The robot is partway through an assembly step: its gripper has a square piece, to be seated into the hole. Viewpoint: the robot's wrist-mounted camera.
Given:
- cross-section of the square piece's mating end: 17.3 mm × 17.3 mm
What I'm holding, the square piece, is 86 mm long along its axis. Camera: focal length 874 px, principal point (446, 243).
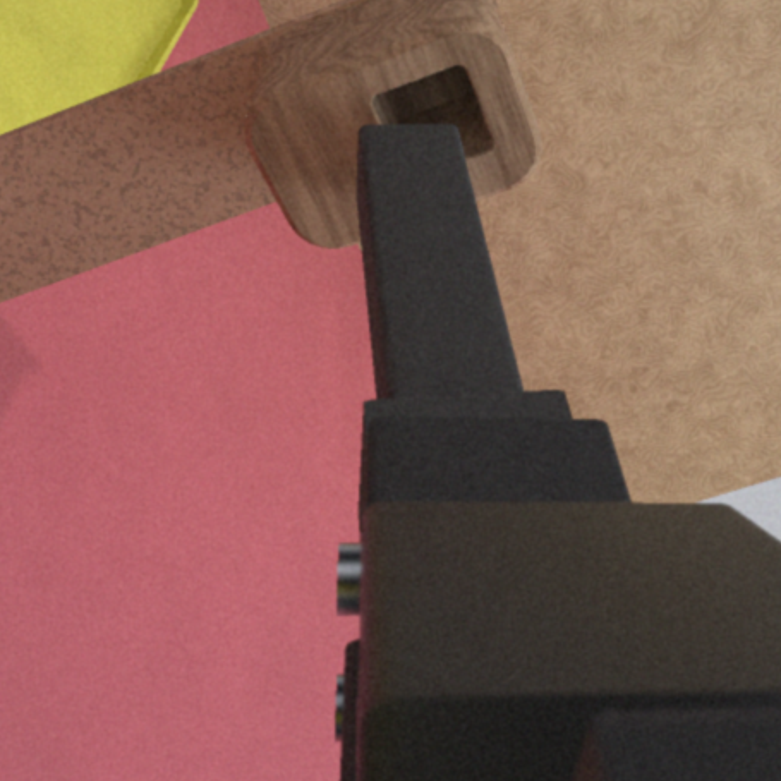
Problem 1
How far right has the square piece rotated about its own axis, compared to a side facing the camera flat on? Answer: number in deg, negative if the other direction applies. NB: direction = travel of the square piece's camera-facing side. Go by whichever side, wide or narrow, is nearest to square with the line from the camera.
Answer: 11
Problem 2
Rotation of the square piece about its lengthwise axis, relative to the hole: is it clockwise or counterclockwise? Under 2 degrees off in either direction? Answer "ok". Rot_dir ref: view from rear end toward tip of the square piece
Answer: Clockwise
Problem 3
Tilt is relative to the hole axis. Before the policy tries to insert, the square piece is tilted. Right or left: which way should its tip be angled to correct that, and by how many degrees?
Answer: Right, 3 degrees
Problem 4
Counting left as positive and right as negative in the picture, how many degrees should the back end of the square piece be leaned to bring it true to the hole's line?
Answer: 3°
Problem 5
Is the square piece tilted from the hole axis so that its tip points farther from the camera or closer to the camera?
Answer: Closer
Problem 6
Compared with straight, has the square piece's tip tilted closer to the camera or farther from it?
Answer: Closer to the camera.
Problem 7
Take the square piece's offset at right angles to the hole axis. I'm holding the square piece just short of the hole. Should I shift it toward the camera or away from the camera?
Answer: I should shift it toward the camera.
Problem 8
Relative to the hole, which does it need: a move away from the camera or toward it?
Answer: toward
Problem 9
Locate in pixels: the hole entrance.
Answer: (433, 124)
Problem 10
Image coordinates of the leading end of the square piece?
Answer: (405, 164)
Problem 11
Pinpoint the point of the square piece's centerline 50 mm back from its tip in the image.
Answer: (444, 390)
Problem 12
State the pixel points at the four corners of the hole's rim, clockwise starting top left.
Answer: (368, 98), (463, 63), (495, 148), (405, 181)
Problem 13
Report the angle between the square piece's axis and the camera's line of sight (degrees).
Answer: 38 degrees
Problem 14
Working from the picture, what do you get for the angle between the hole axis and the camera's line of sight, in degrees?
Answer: 24 degrees
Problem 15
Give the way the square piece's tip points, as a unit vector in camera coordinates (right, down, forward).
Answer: [-0.14, -0.68, 0.72]
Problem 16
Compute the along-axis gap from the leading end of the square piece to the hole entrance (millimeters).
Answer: 4 mm
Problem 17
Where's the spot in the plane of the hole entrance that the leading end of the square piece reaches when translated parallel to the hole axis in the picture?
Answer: (405, 154)
